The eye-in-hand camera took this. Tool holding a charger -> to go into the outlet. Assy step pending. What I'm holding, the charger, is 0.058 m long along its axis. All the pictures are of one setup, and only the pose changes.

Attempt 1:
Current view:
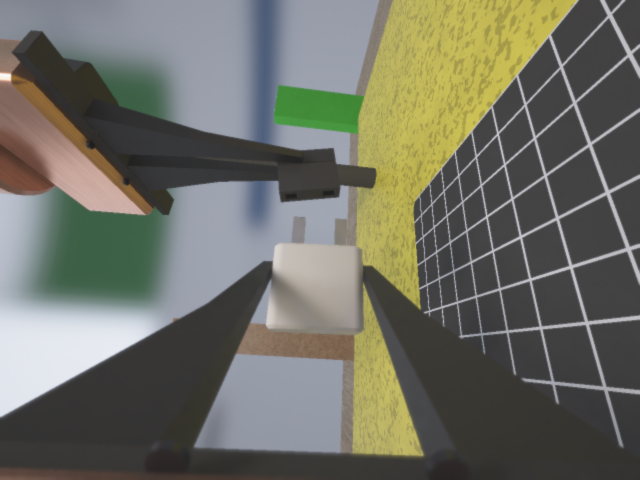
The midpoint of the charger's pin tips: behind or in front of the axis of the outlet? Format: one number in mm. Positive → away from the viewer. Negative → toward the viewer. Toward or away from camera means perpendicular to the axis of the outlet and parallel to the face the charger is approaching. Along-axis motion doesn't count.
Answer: -6

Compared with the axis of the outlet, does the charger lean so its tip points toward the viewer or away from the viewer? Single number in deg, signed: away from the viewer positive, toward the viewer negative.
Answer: -1.4

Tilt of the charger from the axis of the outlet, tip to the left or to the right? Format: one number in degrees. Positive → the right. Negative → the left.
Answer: 9.1

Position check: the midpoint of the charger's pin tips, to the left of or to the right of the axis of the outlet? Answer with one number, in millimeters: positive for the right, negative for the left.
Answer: 4

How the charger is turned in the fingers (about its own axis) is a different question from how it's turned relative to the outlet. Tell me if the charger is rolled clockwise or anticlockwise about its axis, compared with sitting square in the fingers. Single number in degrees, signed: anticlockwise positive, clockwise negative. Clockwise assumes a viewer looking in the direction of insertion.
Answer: 0.0
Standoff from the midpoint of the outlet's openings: 20 mm

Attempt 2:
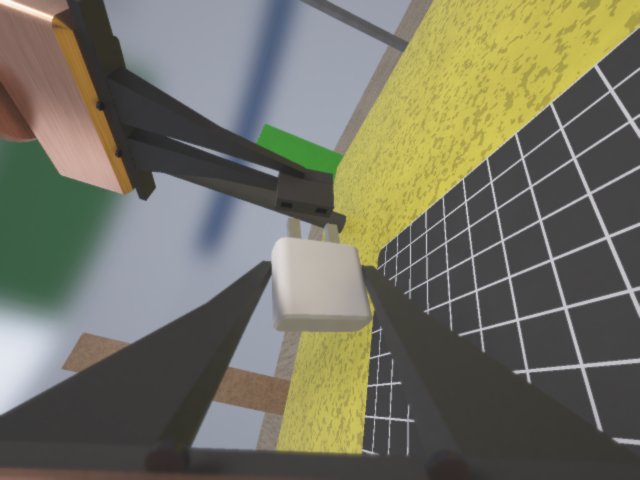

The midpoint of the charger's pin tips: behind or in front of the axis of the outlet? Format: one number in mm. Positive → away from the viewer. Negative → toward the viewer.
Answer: -10

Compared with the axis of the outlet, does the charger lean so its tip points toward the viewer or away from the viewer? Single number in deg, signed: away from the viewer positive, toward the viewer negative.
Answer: 2.4

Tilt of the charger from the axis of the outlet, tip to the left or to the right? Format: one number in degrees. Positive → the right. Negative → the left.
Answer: -5.9

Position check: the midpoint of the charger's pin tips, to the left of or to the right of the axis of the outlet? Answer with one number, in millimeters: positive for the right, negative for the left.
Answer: 5

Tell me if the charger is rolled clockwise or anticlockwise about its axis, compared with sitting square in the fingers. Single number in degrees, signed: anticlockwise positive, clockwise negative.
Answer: -19.1
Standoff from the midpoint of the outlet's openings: 18 mm

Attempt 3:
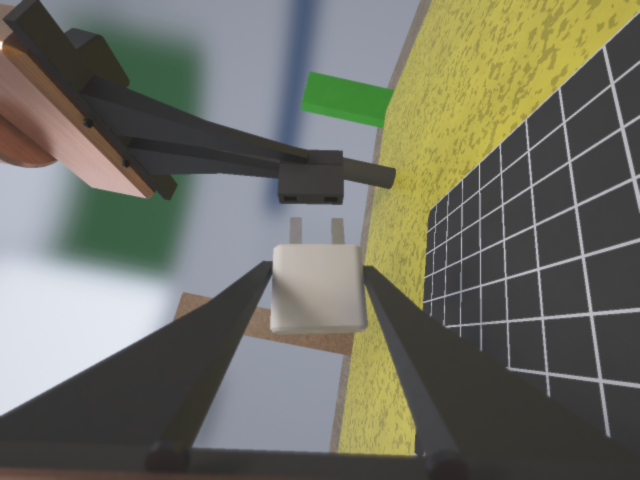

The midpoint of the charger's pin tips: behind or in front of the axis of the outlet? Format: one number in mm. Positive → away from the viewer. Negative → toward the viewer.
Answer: 3

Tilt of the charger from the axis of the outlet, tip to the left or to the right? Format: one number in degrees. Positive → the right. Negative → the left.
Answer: -2.1

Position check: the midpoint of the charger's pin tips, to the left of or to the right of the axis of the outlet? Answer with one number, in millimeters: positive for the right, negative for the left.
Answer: 3

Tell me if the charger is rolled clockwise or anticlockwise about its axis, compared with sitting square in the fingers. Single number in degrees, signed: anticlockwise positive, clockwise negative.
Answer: -2.7
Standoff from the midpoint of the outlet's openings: 10 mm

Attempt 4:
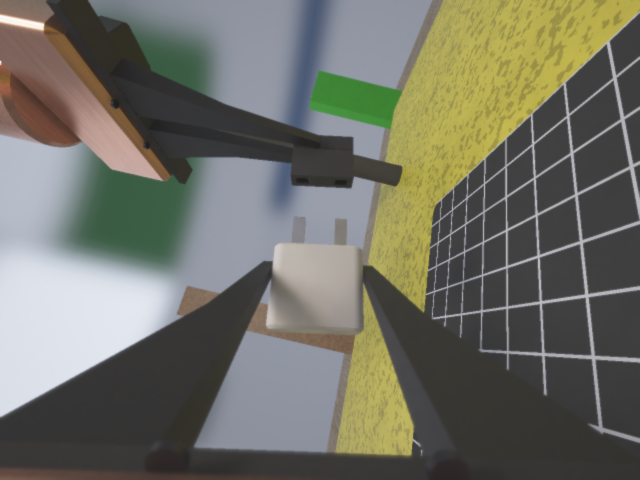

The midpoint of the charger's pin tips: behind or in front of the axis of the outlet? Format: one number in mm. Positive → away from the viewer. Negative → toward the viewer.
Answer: 0

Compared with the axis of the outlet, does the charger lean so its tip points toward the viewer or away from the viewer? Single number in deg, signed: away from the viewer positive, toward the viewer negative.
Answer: 0.0

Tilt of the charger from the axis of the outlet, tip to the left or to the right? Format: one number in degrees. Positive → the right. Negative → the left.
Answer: 0.0

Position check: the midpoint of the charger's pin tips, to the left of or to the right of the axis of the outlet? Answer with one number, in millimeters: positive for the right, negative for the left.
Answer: 0

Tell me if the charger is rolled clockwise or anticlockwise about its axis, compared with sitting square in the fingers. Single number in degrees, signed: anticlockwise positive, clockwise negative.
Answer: 0.0
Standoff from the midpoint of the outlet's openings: 24 mm

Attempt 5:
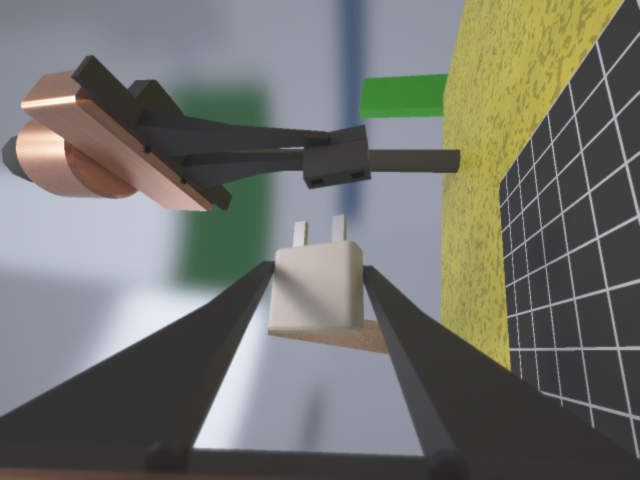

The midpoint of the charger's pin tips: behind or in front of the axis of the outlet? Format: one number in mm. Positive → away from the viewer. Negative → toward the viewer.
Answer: 10

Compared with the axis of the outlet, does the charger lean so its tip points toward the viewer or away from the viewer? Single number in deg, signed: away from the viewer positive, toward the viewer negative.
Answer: -1.8

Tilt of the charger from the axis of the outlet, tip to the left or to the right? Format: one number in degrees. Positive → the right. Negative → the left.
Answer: 2.5

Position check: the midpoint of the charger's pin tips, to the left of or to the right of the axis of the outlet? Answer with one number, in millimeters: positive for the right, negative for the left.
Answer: -10

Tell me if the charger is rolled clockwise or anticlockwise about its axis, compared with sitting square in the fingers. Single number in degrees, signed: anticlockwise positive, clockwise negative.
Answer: 24.5
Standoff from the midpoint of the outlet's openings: 19 mm

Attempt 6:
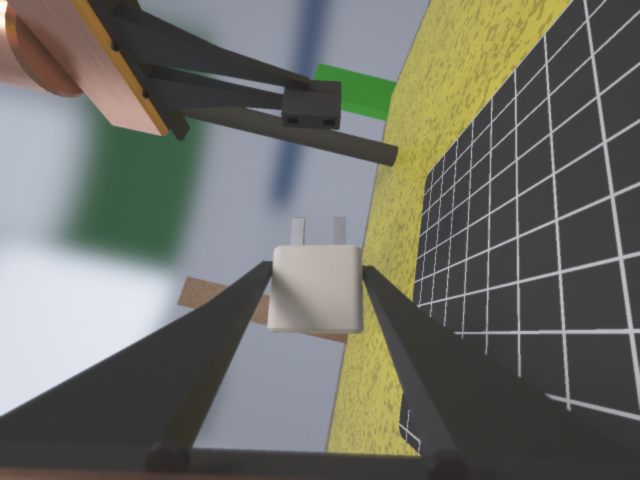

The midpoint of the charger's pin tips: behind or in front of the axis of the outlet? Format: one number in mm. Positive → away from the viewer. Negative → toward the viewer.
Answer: 4

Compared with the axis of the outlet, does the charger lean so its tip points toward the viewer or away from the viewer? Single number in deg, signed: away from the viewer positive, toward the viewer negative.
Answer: -2.5

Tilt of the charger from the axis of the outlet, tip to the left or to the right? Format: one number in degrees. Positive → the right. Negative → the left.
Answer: -1.0

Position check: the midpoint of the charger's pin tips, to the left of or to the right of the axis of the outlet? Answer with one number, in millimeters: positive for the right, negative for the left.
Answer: 8

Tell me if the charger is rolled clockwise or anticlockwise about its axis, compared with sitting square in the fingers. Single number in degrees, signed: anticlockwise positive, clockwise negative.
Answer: 7.2
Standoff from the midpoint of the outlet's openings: 62 mm

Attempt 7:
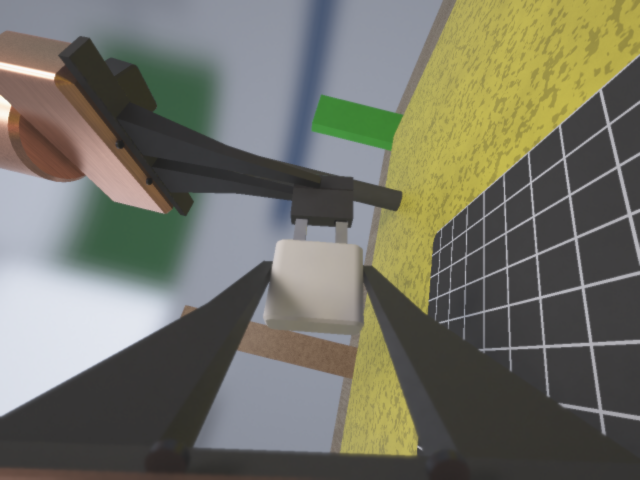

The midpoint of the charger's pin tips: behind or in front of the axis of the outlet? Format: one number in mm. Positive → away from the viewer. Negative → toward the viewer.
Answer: -5

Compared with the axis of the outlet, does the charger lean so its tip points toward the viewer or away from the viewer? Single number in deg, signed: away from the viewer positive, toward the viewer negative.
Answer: 6.1

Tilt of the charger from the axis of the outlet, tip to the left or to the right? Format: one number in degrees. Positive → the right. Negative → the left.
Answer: 1.2

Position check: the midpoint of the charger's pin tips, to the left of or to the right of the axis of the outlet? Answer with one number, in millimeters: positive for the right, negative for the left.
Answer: 0

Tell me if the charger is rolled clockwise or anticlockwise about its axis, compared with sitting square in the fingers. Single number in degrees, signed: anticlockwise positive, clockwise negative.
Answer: -0.2
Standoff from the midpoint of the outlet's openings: 3 mm

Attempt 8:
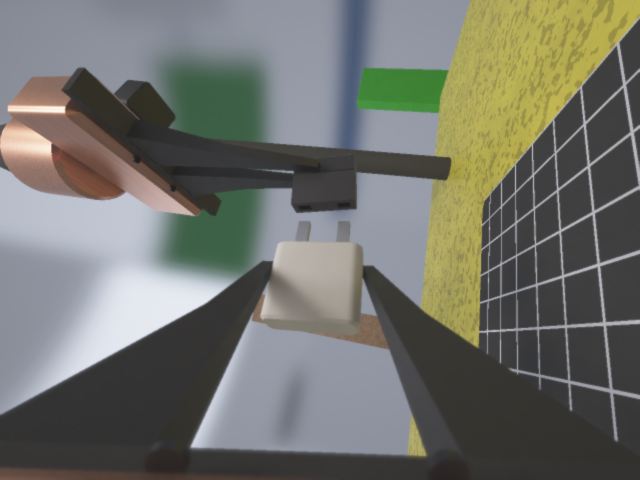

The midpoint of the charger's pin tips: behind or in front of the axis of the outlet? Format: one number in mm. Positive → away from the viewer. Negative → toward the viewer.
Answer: 4

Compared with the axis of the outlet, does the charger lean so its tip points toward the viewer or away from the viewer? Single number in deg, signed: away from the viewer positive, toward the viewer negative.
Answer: 10.6

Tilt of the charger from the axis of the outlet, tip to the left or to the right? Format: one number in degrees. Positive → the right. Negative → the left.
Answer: 4.8

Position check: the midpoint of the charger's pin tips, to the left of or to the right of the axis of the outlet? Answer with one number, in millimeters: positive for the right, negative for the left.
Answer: 1

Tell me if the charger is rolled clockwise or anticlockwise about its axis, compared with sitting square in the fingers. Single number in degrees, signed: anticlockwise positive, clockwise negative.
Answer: 10.6
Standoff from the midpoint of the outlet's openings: 8 mm
